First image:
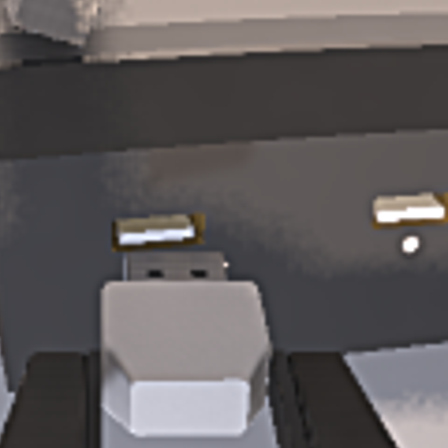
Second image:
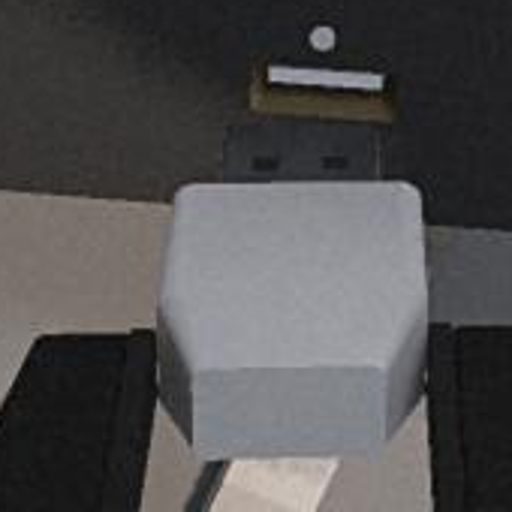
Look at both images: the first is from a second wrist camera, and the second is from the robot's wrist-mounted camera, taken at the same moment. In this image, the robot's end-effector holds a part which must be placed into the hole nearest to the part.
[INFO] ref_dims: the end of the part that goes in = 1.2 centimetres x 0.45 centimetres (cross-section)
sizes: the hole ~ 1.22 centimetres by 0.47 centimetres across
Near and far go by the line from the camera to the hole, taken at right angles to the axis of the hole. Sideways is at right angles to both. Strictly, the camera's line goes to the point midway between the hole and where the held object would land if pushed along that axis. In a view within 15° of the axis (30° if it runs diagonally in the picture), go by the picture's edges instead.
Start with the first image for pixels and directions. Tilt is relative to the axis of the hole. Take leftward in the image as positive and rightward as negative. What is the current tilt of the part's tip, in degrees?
-9°
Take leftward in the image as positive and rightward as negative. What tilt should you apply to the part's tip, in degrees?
9°
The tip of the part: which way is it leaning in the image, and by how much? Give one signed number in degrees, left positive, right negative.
-9°
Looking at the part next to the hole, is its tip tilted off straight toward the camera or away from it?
Its tip is tilted off away from the camera.
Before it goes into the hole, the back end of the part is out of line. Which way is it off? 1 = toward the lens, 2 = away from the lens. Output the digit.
1
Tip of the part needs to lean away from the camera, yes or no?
No
